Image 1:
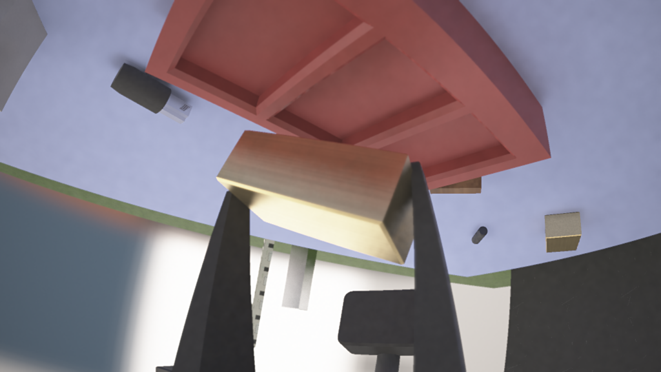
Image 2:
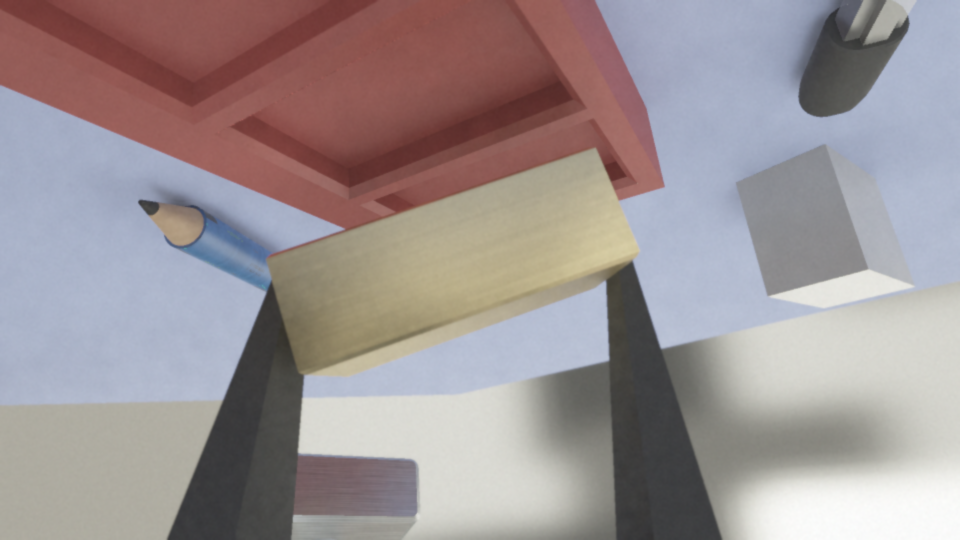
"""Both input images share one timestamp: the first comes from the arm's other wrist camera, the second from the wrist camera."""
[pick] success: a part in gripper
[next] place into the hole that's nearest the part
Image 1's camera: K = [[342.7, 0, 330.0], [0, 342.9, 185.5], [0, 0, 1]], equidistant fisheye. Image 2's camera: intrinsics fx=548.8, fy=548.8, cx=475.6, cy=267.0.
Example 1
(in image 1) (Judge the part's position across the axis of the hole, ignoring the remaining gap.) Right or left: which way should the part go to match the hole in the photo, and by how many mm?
Right, 5.3 mm
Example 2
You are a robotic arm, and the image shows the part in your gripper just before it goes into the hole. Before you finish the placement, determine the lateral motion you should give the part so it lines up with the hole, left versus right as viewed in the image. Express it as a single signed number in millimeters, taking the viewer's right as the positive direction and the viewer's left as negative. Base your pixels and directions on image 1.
+5.3 mm
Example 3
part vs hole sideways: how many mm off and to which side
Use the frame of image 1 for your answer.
5.3 mm, left
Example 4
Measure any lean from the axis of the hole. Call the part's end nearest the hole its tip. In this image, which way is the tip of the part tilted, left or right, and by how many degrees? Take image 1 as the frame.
Right, 15 degrees
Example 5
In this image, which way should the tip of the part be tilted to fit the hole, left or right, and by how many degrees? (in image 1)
Left, 15 degrees
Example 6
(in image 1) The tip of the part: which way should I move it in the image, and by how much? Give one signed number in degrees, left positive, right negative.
15°
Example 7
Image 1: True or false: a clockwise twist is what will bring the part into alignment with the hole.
False
